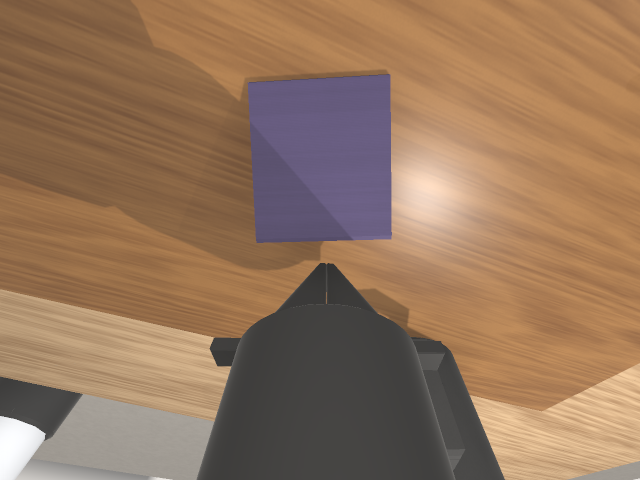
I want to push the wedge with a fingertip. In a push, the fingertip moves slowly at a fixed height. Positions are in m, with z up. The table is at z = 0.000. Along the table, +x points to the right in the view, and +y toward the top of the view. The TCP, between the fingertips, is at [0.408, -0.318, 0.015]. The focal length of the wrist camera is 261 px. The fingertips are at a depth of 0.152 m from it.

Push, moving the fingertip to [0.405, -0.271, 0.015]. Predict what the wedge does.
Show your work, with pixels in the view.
The push goes from [326, 273] to [322, 202].
In the view, it goes mostly up.
The center of mass is at [321, 174].
The push's line passes through the center of mass.
Pushing up, through the center of mass, slides it with almost no turn.
Answer: It slides along with almost no turn.
